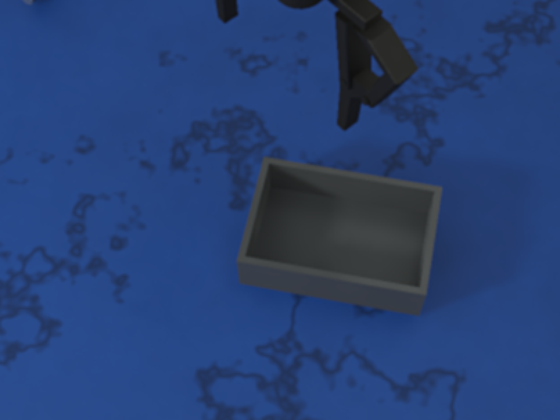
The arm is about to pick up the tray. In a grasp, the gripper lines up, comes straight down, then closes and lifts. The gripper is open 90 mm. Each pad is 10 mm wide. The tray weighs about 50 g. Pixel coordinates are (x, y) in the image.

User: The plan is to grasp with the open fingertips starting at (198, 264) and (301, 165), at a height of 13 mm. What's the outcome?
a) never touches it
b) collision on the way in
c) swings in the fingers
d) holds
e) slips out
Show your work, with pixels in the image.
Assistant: Way in: clear.
The fingers overlap it by 14 mm from their tips.
They meet a corner or a slope.
That's too steep for friction to hold.
Answer: e
